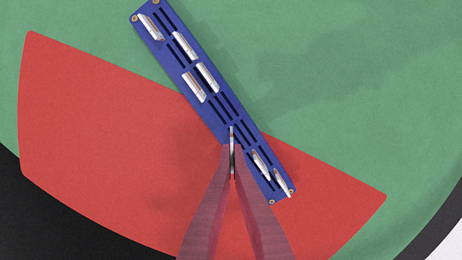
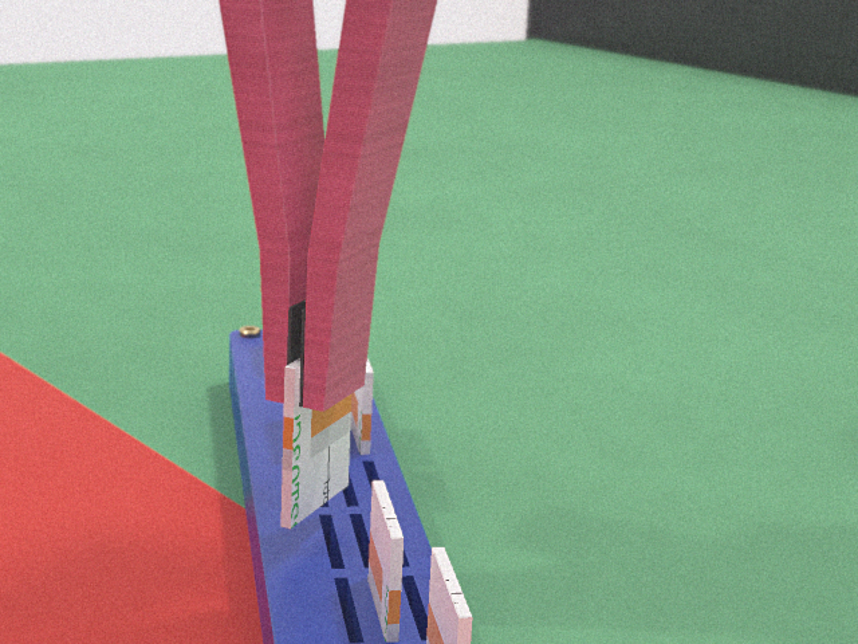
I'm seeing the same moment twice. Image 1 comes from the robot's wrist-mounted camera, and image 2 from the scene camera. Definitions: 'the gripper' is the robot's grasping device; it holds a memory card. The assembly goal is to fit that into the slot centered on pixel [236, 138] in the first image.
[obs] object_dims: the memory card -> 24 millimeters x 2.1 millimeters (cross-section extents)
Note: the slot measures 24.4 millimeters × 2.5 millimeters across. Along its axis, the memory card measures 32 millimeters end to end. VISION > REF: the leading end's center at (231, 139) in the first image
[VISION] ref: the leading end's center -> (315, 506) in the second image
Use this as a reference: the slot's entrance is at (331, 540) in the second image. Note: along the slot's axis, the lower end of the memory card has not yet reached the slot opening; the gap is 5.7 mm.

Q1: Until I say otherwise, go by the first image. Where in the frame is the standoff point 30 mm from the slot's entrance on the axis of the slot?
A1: (238, 155)
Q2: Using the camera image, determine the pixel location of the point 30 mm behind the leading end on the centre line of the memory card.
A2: (231, 157)
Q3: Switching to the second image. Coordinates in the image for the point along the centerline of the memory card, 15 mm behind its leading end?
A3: (317, 433)
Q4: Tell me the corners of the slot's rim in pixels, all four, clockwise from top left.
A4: (318, 514), (331, 514), (345, 568), (331, 569)
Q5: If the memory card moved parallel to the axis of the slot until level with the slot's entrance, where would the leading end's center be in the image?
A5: (314, 532)
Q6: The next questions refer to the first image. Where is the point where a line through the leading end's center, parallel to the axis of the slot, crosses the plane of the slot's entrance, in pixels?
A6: (231, 137)
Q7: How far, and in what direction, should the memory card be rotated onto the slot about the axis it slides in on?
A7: 33 degrees counterclockwise
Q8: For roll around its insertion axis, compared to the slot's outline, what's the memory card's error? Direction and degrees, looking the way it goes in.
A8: Clockwise 33°
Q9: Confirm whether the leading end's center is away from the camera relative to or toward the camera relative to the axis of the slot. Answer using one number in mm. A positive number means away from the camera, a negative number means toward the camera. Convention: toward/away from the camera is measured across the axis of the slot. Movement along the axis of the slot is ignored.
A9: -1.8
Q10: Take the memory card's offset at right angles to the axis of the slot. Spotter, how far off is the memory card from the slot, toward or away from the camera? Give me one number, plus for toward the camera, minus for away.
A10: +1.8 mm
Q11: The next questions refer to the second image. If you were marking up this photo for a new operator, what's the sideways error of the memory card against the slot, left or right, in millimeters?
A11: Left, 3.3 mm
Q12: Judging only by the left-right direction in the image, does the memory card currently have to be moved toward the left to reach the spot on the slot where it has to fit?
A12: No
